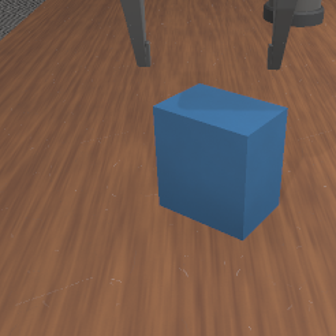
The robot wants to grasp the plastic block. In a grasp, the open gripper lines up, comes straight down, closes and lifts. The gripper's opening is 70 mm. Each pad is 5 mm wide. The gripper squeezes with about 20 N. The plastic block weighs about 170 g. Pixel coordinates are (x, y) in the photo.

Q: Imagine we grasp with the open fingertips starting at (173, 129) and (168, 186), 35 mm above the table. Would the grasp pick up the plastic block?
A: No.
